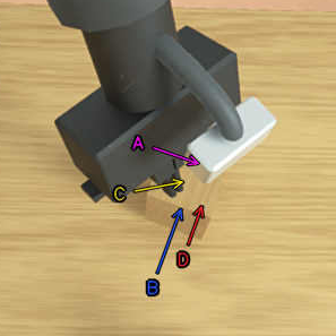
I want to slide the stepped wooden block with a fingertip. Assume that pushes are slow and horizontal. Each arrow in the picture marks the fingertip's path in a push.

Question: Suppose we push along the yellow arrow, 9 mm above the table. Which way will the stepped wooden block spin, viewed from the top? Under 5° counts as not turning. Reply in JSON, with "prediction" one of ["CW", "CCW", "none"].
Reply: {"prediction": "CW"}

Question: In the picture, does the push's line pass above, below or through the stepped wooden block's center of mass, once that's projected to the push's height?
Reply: Above it

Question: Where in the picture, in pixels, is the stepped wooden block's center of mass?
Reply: (184, 194)

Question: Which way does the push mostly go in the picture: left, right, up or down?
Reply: right

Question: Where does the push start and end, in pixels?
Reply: From (134, 191) to (182, 182)
